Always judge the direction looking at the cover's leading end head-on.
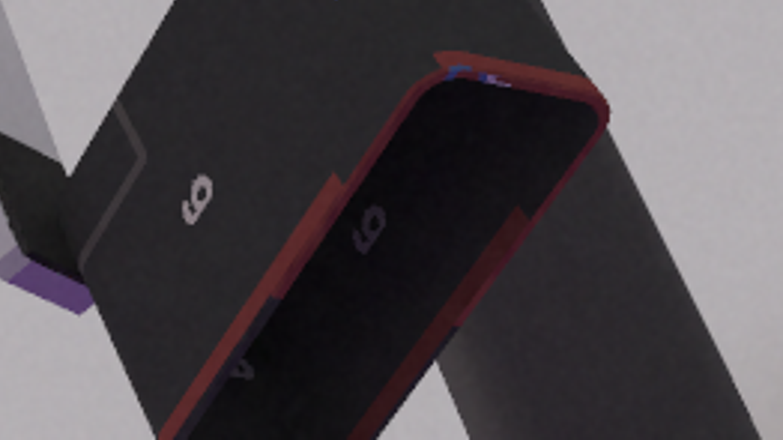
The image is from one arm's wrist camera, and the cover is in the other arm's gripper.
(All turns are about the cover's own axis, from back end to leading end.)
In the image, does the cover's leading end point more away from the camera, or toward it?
Toward
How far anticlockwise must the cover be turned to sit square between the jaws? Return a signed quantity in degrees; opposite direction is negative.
-20
